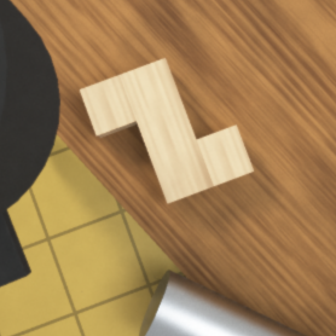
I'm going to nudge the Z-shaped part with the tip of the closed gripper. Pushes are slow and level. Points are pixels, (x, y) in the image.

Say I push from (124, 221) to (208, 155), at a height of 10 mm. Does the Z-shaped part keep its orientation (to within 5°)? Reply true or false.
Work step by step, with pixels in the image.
In the image, it goes mostly right.
The center of mass is at (165, 131).
The push's line passes below the center of mass.
Pushing right, below the center of mass, turns it counterclockwise.
Answer: false
